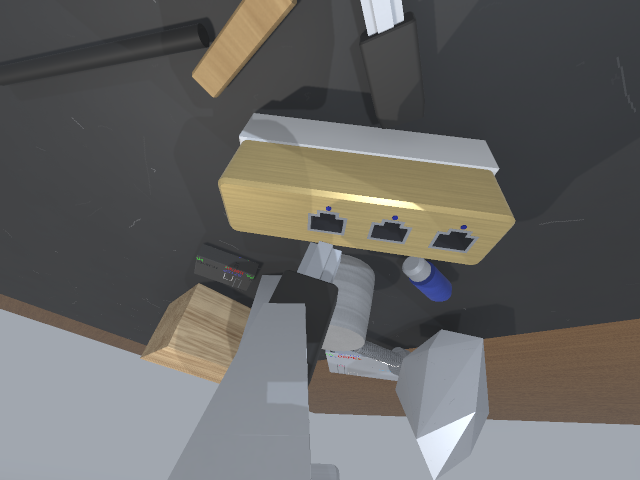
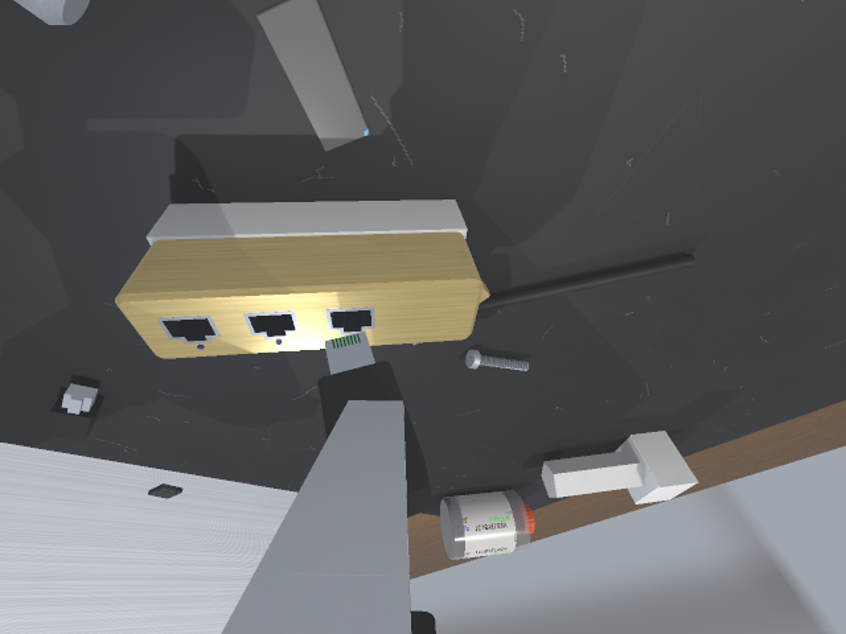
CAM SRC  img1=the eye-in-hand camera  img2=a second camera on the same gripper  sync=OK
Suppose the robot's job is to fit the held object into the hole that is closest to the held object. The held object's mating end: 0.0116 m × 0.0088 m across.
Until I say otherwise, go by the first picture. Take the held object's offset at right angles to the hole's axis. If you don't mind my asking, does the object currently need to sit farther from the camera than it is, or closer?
closer
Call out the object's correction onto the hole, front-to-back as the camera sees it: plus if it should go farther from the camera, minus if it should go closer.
-1.9 mm
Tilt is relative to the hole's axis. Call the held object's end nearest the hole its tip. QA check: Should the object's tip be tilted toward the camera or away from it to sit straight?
The tip should be tilted 3.6° away from the camera.
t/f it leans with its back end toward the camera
false
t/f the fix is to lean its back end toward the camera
true
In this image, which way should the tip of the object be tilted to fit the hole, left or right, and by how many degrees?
Left, 11.3 degrees
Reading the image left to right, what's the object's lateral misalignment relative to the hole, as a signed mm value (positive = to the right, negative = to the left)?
+1.3 mm
